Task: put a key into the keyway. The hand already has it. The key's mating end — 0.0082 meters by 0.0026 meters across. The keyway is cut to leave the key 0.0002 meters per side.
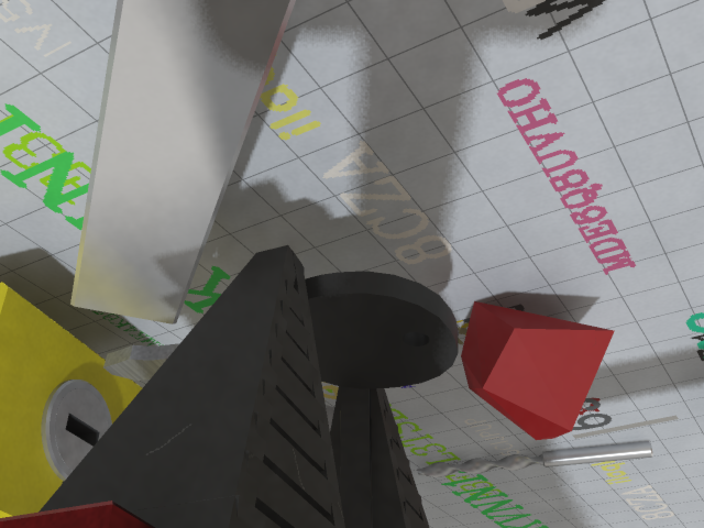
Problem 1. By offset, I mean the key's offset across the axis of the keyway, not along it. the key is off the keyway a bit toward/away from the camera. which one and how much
away, 0.7 mm
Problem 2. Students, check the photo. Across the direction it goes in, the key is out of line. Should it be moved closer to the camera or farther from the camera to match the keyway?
Closer
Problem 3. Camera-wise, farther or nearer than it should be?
Farther
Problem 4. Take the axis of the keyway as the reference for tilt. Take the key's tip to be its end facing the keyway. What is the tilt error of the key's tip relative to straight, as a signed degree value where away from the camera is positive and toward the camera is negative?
+1.9°
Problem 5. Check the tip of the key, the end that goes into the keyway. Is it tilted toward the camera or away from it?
Away from it
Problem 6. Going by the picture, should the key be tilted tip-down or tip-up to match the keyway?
tip-down
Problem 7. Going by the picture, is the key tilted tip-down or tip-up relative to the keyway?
tip-up
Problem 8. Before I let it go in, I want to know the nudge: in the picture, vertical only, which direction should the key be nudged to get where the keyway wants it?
Down
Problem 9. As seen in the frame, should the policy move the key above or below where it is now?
Below
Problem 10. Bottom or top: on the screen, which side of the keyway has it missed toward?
top
